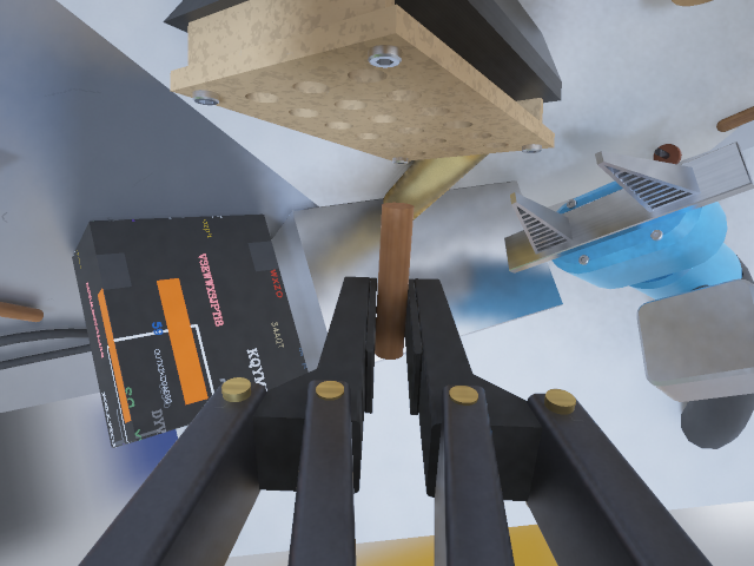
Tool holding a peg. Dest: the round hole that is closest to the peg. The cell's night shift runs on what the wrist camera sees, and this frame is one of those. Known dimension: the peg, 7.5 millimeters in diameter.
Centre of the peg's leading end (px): (398, 205)
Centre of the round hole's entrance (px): (403, 95)
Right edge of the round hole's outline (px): (421, 95)
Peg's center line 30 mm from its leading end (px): (390, 322)
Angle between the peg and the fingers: 85.7°
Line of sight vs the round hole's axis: 73.1°
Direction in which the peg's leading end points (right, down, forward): [0.04, -0.94, -0.34]
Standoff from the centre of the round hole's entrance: 24 mm
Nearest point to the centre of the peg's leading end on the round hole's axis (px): (400, 204)
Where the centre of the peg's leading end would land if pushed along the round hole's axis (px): (401, 100)

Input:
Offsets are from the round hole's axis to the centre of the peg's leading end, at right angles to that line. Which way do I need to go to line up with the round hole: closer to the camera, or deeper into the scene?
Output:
Closer to the camera.

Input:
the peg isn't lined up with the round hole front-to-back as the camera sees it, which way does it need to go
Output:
forward, toward the camera

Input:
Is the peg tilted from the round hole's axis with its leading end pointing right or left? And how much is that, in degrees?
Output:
Right, 1.9°

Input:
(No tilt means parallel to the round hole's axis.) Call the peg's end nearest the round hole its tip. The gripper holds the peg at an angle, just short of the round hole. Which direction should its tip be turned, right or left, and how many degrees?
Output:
Left, 1.9 degrees

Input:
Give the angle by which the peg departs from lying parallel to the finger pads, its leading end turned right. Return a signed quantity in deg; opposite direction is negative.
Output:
1.3

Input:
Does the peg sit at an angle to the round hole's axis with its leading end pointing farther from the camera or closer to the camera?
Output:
Closer

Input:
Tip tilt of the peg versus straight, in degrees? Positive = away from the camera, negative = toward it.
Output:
-16.6°
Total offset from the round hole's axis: 4 mm
